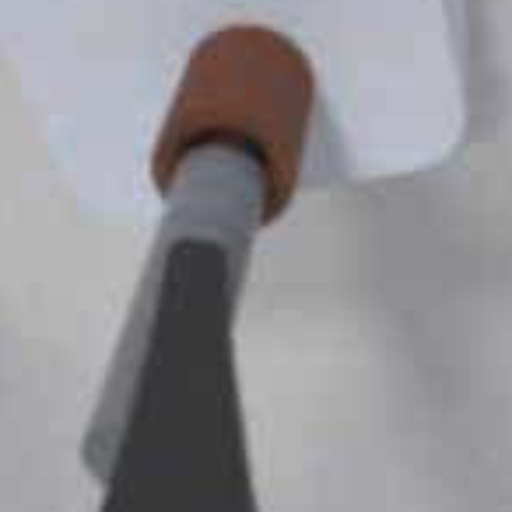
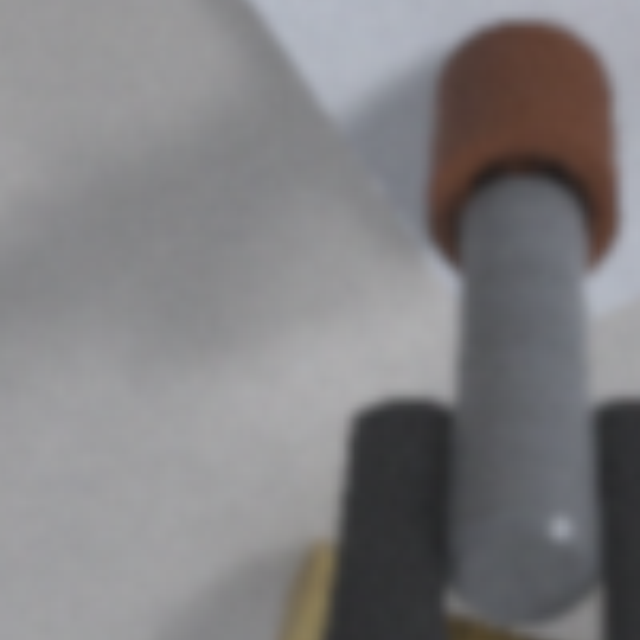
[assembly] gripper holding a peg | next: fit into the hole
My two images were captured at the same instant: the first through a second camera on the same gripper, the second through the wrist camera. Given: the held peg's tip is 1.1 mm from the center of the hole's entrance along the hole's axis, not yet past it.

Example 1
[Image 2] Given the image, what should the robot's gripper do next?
It's lined up and straight, so slide it straight in.
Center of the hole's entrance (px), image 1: [223, 174]
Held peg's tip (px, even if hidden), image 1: [221, 181]
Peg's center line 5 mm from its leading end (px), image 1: [212, 213]
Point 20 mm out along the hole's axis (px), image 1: [181, 317]
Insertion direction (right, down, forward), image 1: [0.17, -0.66, 0.73]
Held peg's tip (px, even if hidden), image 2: [522, 225]
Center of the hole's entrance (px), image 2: [523, 216]
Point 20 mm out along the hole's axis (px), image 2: [523, 396]
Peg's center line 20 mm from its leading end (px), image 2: [522, 408]
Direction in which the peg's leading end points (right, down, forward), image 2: [0.00, -0.53, 0.85]
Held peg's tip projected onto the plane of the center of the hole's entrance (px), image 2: [522, 216]
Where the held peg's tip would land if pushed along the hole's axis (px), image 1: [223, 175]
